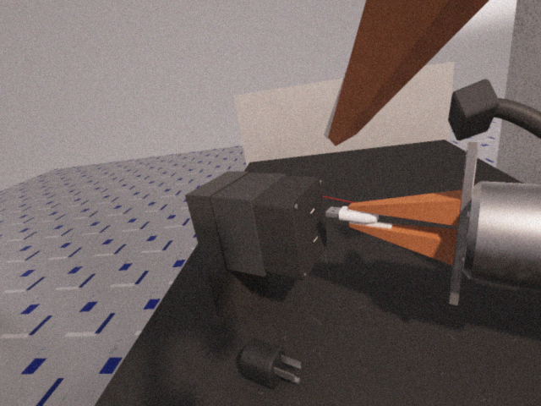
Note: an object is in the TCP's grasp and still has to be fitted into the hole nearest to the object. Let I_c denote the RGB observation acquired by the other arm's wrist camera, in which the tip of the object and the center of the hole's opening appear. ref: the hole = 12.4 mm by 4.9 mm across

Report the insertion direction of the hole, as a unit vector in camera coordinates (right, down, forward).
[-0.87, -0.06, 0.49]
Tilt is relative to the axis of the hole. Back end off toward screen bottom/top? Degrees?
Toward screen bottom, 2°
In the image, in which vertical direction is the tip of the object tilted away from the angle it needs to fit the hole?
Up
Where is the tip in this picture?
(328, 211)
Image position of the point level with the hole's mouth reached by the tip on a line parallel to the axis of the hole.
(311, 210)
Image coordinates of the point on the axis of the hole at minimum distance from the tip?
(329, 213)
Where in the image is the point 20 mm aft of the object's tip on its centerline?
(350, 214)
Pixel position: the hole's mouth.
(313, 212)
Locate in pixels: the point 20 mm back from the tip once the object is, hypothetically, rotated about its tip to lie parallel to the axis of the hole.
(350, 213)
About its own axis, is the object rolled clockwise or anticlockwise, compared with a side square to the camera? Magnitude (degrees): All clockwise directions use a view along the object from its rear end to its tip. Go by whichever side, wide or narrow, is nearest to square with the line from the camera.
Hard to tell from this view: probably between 19 degrees anticlockwise and 54 degrees anticlockwise. I'd look again from closer, or from another side.
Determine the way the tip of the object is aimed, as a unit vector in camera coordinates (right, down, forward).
[-0.86, -0.10, 0.51]
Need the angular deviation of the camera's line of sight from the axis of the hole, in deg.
68
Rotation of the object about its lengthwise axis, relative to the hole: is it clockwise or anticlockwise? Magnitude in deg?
Hard to tell from this view: probably between 24 degrees clockwise and 10 degrees anticlockwise. A closer look or another angle would help.
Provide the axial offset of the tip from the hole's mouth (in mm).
16
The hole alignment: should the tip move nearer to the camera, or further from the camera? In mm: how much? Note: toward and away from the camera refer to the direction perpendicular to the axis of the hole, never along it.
Hard to tell from this view: probably between 2 mm nearer and 8 mm further. A closer look or another angle would help.
